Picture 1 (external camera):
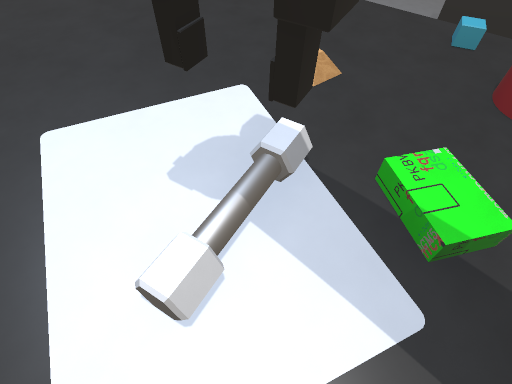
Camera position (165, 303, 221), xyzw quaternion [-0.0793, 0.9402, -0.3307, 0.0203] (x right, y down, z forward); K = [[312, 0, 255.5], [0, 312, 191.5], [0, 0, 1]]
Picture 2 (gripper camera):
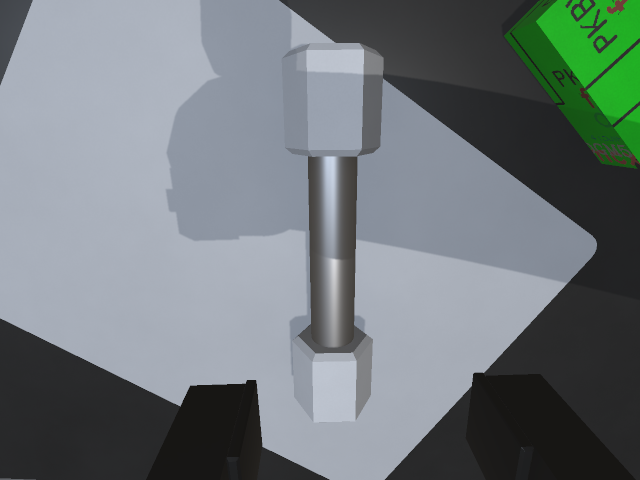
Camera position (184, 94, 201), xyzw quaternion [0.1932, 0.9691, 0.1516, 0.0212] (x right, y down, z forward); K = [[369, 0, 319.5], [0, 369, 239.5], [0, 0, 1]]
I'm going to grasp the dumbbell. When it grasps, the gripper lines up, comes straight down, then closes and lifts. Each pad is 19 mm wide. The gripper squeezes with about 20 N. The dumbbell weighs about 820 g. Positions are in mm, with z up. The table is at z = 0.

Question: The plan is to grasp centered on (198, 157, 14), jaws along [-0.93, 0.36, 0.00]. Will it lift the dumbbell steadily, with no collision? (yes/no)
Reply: yes
